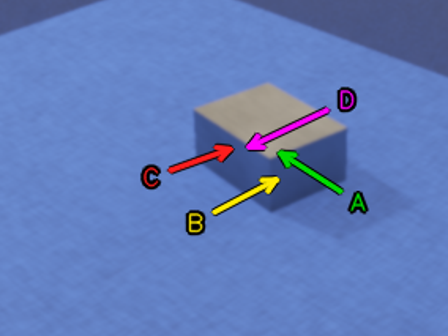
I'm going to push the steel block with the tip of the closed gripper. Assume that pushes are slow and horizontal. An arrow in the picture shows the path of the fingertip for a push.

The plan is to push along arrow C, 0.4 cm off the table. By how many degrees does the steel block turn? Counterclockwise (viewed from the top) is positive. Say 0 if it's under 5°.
-29
